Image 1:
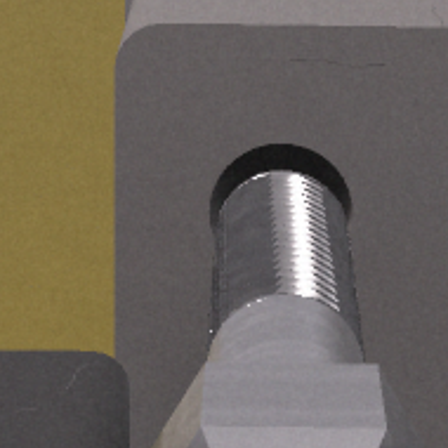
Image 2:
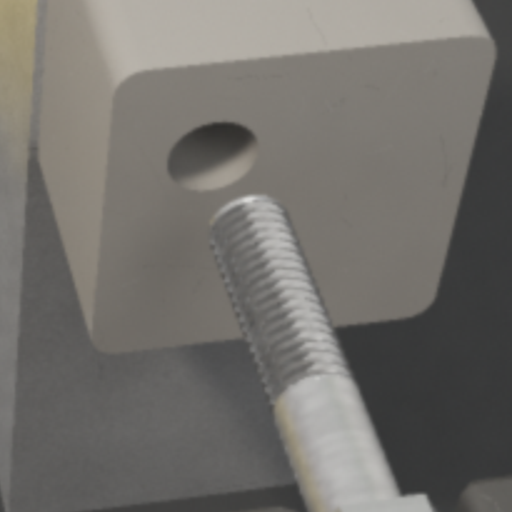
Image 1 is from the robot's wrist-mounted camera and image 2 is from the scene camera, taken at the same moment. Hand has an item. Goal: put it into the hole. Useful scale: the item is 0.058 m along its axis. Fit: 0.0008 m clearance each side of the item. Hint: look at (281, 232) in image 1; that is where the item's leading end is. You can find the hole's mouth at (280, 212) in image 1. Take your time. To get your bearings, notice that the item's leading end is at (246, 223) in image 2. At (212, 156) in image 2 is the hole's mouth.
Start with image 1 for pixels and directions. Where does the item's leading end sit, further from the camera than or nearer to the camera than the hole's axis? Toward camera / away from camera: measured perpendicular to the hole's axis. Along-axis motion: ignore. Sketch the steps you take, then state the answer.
Image 1: tip at (281, 232), hole at (280, 212)
Image 2: tip at (246, 223), hole at (212, 156)
Let g be the gap along the axis, d the offset away from image 1's camera, and s the offset to the right in image 1
s ≈ 0.0 mm
In image 1 it looks 1.5 mm out along the axis: 0.3 g + 0.95 d = 1.5
In image 2 it looks 8.8 mm out along the axis: 0.73 g + 0.65 d + 0.22 s = 8.8
Solving: g = 14.8 mm, d = -3.1 mm
=> Nearer

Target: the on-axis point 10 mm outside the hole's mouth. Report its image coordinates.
(281, 251)

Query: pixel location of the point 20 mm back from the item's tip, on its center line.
(284, 322)

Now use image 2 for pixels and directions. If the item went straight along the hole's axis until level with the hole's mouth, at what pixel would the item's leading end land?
(214, 137)

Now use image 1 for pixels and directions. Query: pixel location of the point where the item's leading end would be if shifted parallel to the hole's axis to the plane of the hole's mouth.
(280, 174)
